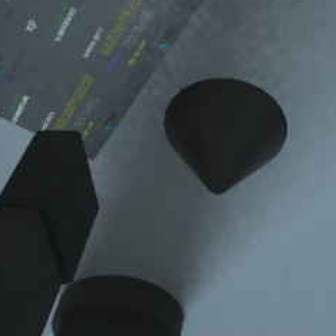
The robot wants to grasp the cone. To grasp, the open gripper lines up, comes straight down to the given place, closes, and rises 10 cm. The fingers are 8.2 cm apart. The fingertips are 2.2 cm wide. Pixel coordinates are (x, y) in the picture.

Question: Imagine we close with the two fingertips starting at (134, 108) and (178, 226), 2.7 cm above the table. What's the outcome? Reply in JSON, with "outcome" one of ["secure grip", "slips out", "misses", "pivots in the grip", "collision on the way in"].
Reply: {"outcome": "misses"}
